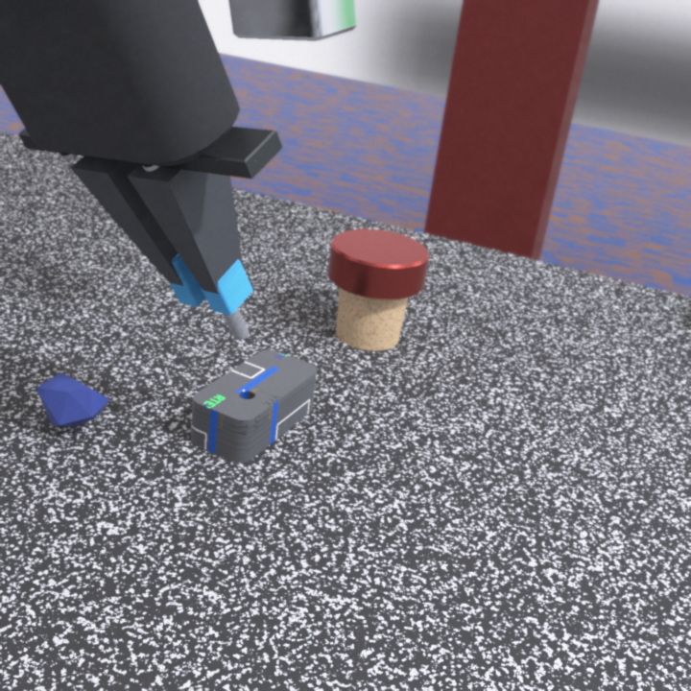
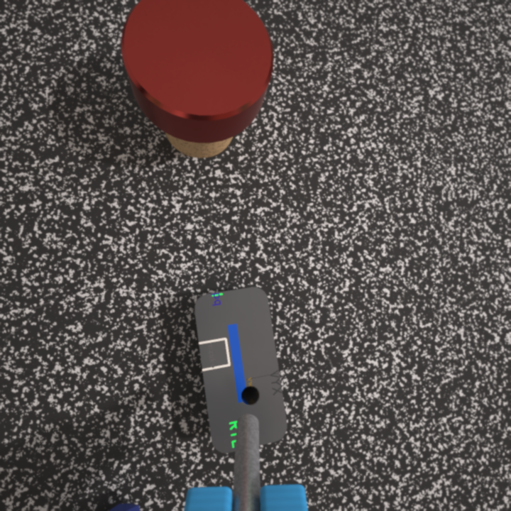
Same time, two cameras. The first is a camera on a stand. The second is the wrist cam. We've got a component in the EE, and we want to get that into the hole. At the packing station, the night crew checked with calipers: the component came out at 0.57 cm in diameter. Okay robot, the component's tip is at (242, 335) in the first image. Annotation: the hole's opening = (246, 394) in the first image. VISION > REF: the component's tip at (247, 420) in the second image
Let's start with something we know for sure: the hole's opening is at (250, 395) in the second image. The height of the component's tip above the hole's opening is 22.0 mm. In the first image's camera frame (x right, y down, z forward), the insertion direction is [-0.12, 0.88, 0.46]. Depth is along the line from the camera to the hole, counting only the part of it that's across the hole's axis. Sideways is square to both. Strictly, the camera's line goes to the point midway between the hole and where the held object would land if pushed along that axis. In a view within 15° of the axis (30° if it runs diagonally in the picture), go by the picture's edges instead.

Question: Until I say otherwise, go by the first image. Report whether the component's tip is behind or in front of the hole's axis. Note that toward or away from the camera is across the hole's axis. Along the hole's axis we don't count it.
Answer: behind

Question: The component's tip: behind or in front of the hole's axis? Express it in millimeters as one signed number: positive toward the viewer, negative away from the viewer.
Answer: -2.3

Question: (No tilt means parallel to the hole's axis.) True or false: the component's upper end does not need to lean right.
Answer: false

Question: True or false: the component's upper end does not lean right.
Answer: true

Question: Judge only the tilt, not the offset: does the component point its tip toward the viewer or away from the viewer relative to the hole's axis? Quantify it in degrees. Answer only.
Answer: 15 degrees away

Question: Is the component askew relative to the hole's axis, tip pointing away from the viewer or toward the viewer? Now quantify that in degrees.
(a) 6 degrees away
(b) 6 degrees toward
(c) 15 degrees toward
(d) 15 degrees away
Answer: d
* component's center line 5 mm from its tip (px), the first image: (237, 325)
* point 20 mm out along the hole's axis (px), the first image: (250, 344)
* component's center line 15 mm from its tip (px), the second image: (246, 473)
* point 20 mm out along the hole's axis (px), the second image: (261, 415)
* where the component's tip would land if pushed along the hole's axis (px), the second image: (238, 397)
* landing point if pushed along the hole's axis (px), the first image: (237, 390)

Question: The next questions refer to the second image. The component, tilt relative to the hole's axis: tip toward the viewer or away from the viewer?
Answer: toward
